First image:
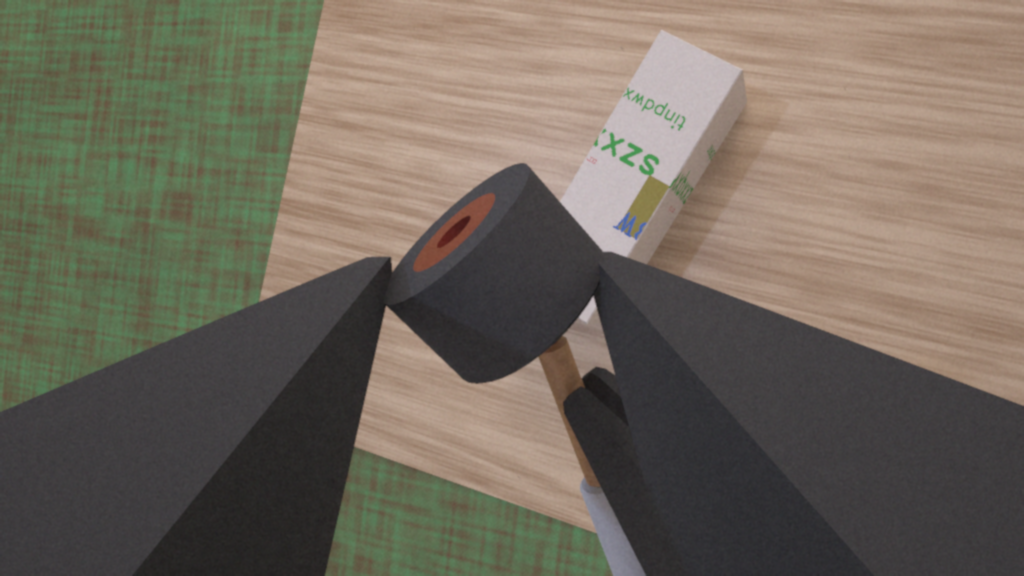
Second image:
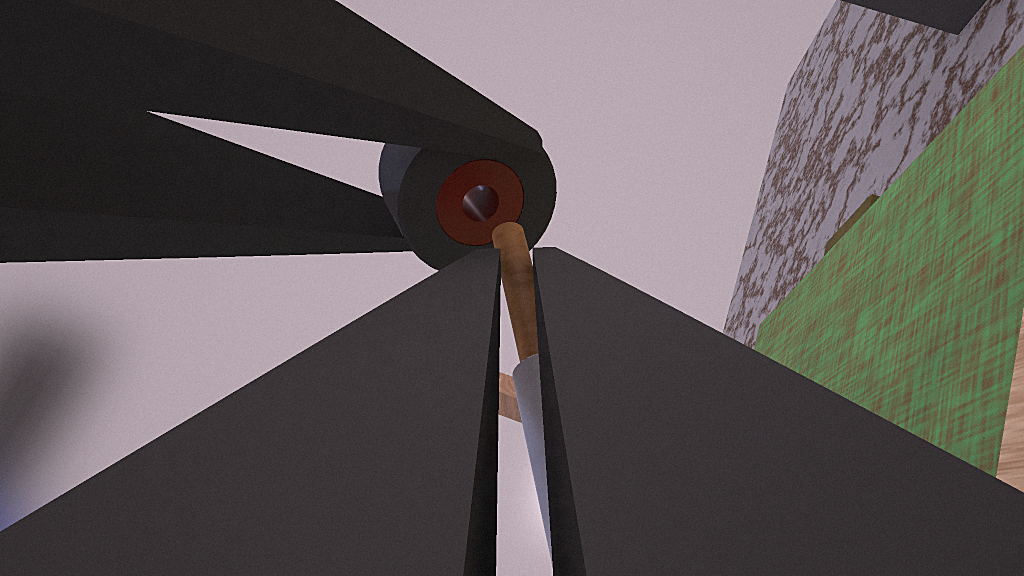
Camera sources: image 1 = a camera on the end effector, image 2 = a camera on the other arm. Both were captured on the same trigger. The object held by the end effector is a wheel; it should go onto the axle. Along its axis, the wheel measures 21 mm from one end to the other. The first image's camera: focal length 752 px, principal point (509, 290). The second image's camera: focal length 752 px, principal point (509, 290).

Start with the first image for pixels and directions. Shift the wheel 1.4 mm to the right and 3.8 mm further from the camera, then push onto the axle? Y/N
No. Tilt the wheel's tail end 21.2° to the right, pivoting on its leading end. Then make that move, and slide it straight on.

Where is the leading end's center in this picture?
(531, 313)

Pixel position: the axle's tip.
(549, 340)

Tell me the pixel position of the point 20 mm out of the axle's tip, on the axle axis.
(513, 244)

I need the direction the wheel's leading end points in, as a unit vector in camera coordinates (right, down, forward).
[0.65, 0.68, 0.33]

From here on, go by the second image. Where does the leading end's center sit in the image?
(480, 203)

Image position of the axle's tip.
(507, 230)

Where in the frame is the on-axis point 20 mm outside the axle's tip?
(491, 165)

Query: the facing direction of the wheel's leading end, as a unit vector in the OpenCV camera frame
[0.33, 0.46, -0.83]

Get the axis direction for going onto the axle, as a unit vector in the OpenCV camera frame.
[0.17, 0.74, -0.65]

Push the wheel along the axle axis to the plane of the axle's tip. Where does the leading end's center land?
(486, 231)

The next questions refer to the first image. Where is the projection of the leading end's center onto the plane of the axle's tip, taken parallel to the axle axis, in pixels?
(545, 351)
